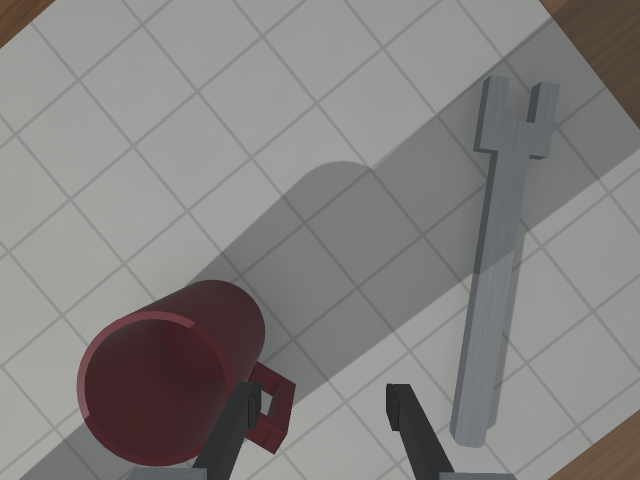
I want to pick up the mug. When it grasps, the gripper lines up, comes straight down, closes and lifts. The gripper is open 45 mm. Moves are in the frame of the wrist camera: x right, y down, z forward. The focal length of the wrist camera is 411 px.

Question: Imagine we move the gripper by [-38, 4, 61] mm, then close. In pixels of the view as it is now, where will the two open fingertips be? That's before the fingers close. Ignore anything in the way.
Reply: [204, 358] and [292, 359]

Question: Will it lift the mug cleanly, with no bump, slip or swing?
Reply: Yes.

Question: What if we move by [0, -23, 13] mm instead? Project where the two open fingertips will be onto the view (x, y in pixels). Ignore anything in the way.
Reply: [266, 325] and [380, 326]

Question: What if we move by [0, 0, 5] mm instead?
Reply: [263, 389] and [383, 391]

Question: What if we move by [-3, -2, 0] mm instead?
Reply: [253, 390] and [377, 392]
